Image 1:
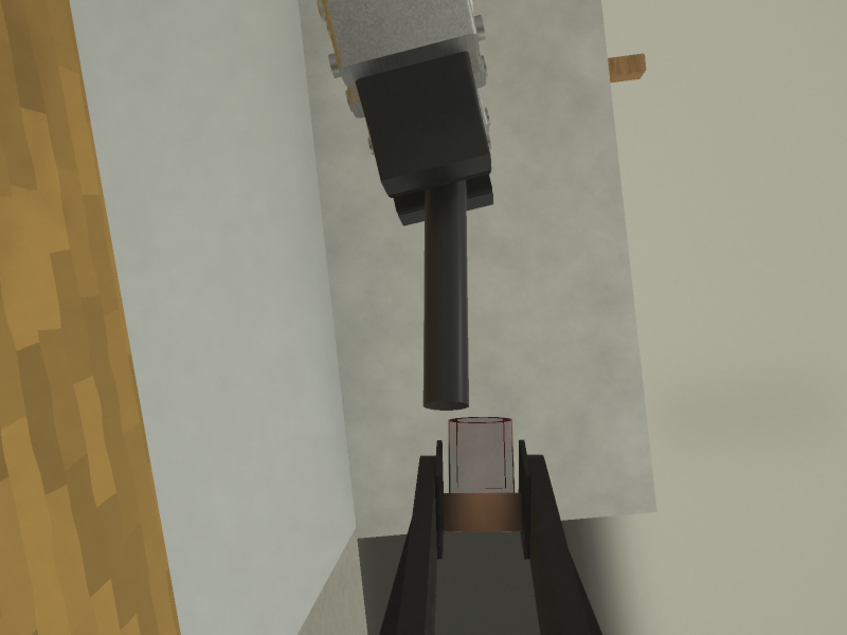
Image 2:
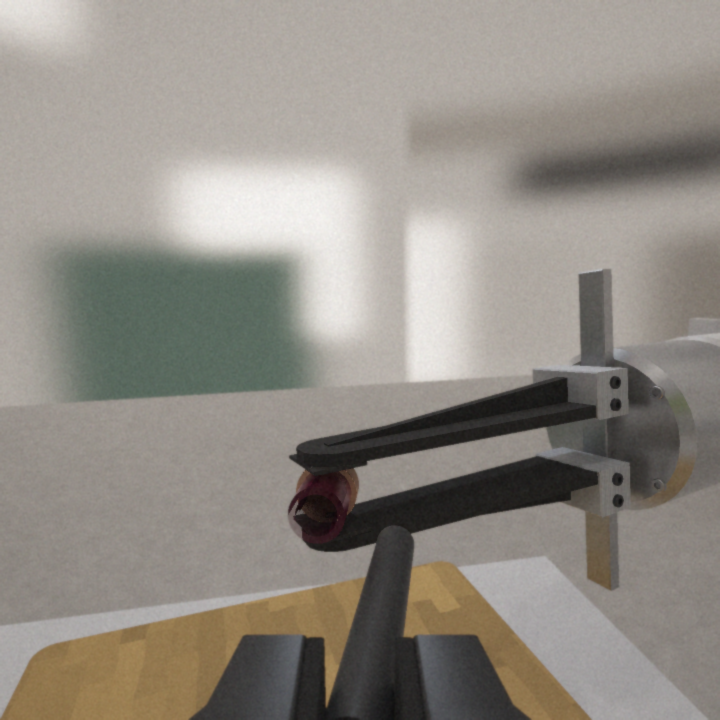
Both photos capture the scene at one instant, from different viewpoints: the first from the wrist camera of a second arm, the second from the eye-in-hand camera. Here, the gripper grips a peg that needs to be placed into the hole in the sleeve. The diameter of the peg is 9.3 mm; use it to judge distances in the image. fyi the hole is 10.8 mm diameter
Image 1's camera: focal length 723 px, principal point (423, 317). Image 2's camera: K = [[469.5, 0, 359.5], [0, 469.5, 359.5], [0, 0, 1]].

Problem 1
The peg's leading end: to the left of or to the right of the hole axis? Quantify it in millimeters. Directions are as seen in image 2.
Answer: Right, 21 mm
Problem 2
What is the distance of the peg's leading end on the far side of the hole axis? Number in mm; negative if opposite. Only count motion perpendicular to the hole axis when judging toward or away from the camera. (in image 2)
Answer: 2
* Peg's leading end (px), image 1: (446, 406)
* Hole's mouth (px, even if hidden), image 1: (480, 420)
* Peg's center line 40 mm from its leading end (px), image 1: (445, 226)
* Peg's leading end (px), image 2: (395, 543)
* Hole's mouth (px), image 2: (316, 515)
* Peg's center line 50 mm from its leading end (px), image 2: (362, 702)
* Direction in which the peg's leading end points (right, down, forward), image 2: [0.17, -0.07, 0.98]
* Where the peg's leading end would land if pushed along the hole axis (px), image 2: (395, 541)
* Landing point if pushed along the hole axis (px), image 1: (446, 410)
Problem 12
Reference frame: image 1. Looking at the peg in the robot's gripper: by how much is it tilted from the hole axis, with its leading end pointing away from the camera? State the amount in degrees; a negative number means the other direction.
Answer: -5
